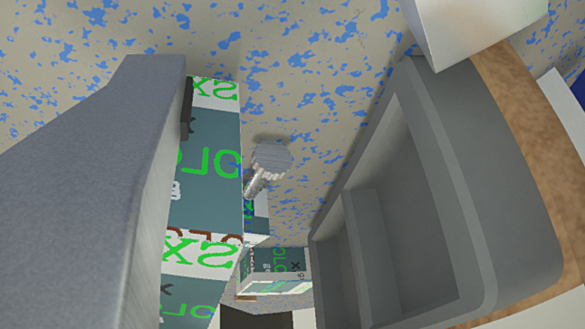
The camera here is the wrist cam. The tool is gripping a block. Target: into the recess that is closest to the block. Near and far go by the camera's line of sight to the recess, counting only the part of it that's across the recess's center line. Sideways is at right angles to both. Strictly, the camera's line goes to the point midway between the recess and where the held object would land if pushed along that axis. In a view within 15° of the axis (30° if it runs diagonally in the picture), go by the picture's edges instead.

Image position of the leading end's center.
(222, 215)
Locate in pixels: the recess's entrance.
(384, 228)
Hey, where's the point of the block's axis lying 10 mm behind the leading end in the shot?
(184, 210)
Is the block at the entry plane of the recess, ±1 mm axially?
No
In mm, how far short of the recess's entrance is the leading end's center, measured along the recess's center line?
49 mm
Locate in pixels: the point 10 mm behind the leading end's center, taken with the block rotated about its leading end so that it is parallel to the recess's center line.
(183, 214)
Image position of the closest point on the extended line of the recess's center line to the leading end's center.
(221, 239)
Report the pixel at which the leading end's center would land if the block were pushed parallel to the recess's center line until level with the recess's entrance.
(395, 203)
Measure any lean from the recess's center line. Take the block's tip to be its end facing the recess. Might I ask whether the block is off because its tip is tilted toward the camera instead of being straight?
No
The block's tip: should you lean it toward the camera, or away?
toward
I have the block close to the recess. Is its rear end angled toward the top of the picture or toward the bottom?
Top
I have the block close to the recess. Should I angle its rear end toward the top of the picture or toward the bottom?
Bottom
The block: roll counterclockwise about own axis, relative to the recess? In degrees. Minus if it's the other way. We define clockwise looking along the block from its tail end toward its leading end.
15
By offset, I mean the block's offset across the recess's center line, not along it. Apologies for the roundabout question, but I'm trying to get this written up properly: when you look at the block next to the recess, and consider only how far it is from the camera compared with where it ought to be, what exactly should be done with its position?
Move it farther from the camera
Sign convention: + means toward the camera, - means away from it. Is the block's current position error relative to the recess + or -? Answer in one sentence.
The error is +.
